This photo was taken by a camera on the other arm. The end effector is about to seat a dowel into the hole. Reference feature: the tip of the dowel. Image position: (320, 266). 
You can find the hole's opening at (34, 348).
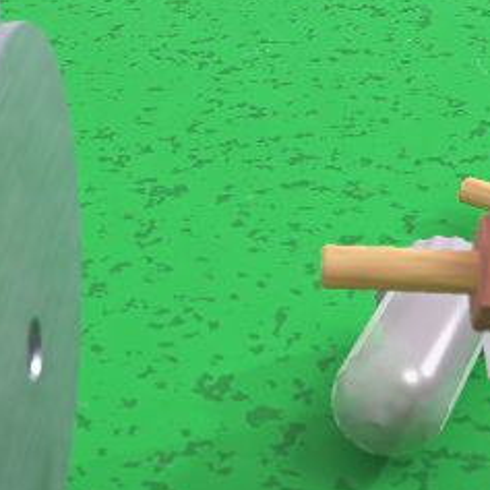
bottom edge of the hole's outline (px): (33, 376)
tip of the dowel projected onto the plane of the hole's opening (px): (63, 262)
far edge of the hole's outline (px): (39, 347)
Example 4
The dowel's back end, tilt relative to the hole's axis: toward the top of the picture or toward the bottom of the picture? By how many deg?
1° down
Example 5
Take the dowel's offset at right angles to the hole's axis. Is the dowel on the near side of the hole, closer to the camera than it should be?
No
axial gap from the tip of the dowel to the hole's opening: 44.7 mm
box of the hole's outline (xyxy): [28, 320, 39, 376]
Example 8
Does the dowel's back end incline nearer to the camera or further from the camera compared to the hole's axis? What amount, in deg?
1° nearer
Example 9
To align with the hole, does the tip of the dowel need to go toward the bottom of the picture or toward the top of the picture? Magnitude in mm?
14.5 mm down
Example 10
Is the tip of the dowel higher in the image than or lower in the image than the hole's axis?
higher
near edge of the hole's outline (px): (28, 349)
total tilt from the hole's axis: 1°
